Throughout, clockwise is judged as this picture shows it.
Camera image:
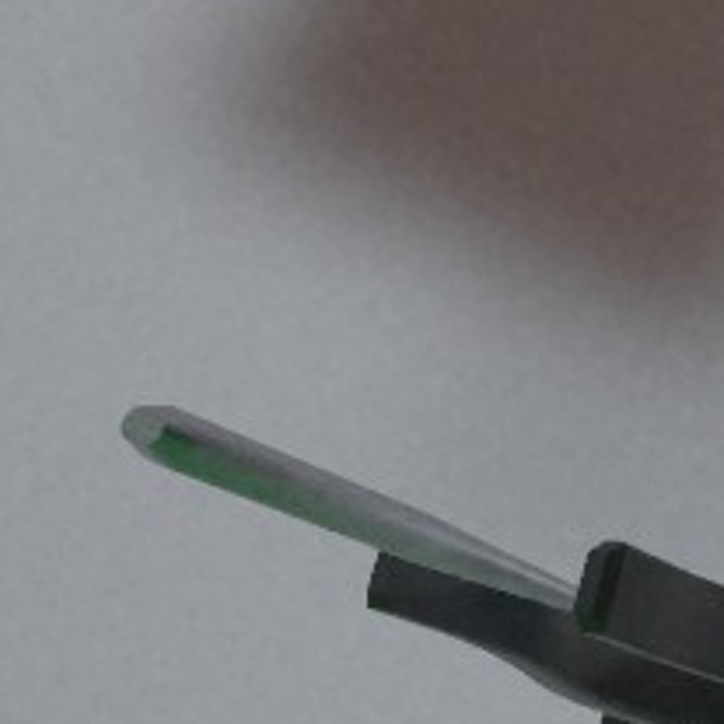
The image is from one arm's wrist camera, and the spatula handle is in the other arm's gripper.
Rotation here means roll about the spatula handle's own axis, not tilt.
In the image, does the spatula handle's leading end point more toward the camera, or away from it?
toward

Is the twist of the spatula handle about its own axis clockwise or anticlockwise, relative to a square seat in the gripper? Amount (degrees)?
clockwise, 14 degrees
